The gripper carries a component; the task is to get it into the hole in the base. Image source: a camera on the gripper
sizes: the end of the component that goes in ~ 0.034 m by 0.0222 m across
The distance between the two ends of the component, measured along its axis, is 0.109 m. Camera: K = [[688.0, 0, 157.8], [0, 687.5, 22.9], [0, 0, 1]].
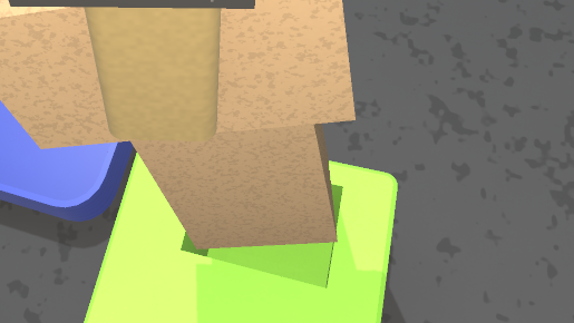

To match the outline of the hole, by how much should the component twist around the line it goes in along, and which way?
Clockwise, 15°.

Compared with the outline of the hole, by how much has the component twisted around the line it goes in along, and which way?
Anticlockwise, 15°.

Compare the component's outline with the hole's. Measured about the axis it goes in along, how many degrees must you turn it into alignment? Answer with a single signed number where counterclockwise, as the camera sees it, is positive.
-15 degrees

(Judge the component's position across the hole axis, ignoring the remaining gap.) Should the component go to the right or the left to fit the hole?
It should go to the left.

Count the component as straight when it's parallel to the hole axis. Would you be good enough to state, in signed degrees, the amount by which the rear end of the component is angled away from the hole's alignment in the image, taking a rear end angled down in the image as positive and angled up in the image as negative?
-8°

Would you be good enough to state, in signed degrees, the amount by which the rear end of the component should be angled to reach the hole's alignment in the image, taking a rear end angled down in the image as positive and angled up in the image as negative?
+8°

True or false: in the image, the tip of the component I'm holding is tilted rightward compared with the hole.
True
